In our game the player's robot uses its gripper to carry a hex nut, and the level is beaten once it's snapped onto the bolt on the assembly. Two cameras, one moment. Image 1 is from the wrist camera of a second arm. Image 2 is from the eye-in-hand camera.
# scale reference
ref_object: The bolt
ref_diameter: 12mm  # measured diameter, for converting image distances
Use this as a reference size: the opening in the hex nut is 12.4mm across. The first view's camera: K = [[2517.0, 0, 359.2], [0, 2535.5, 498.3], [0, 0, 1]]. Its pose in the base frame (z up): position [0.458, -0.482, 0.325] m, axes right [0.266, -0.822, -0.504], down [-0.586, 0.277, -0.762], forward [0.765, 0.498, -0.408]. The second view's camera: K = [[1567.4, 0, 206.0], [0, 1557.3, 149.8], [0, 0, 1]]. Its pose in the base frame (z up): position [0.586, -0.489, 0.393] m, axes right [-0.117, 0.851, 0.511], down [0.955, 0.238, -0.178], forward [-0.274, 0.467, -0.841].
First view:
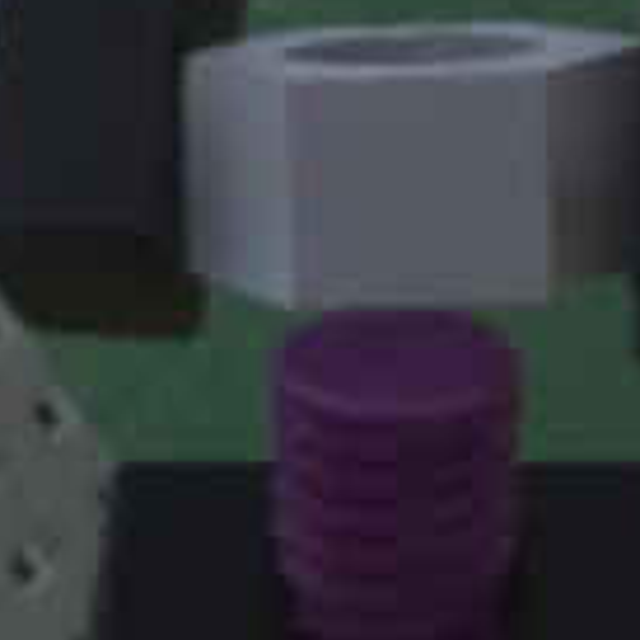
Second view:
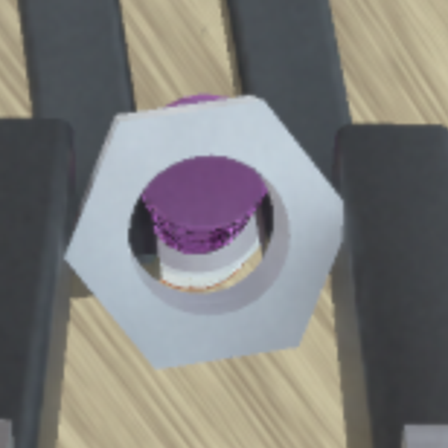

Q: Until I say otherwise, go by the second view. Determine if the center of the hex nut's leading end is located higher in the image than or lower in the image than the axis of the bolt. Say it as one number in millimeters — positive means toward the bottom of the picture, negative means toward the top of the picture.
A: 5.1

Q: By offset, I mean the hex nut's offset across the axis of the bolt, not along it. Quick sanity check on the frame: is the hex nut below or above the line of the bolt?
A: Below

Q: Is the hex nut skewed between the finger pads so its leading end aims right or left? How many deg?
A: 4° left

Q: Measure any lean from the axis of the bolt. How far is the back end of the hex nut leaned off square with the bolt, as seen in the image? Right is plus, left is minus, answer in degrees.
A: 4°

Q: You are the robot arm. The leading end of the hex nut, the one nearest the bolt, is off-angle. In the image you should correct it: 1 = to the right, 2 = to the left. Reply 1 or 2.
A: 1

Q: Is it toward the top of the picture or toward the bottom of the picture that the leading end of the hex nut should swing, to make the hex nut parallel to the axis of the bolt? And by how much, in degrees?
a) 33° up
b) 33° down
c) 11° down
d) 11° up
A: c

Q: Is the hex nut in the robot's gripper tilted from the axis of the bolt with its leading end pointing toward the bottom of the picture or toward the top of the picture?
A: up
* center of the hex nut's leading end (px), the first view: (418, 267)
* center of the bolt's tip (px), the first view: (396, 352)
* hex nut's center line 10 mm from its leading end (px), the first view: (412, 53)
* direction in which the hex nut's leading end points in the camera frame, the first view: [0.03, 0.96, 0.29]
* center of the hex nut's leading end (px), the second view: (199, 219)
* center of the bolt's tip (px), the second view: (202, 161)
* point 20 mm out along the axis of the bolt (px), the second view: (207, 132)
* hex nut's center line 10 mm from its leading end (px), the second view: (209, 235)
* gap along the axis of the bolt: 2.1 mm
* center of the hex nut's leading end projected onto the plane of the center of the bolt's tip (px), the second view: (199, 221)
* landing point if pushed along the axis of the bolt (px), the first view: (417, 309)

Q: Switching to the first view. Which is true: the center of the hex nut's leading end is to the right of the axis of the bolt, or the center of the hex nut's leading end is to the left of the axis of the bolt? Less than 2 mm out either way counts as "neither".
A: neither

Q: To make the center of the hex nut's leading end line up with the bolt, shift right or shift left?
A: left
